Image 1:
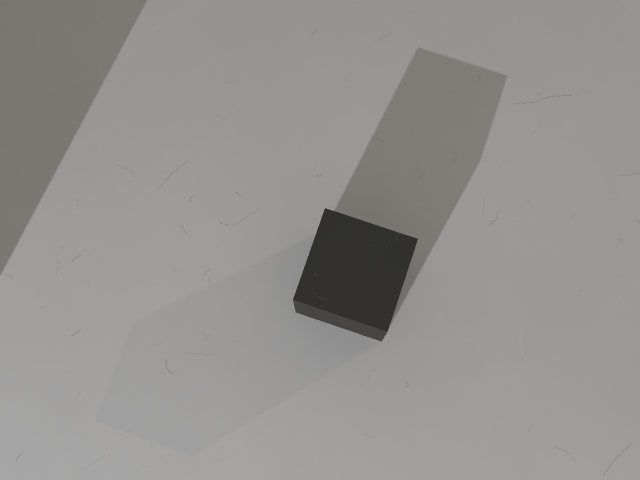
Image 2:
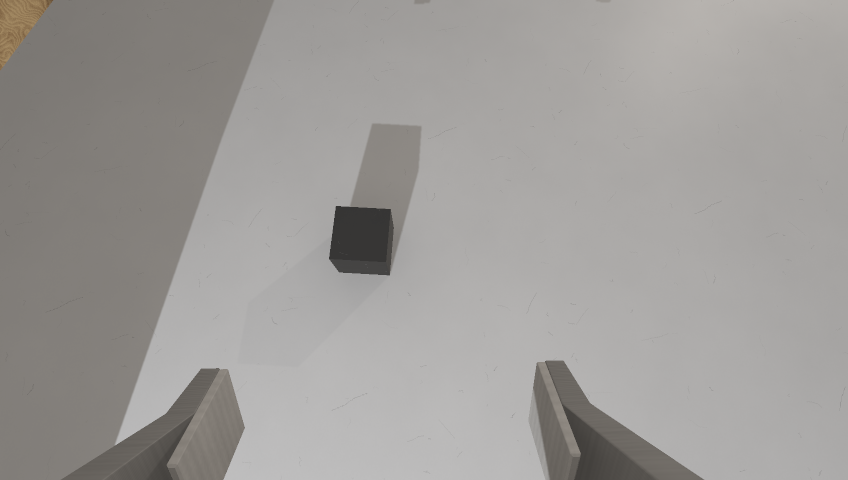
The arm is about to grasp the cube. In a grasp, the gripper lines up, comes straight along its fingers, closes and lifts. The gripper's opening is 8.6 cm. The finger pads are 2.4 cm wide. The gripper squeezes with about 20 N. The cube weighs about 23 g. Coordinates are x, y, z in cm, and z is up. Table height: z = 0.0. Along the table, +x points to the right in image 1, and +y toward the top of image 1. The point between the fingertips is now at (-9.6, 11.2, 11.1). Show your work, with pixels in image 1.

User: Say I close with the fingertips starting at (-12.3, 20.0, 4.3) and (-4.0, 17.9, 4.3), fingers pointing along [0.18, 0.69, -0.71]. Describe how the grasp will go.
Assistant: Open fingertips: (263, 234) and (557, 308)
Their height above the table: 4.3 cm
Way in: clear.
Between the pads: nothing. They close 0.7 cm short of it.
Answer: The fingers miss it, and close on air.
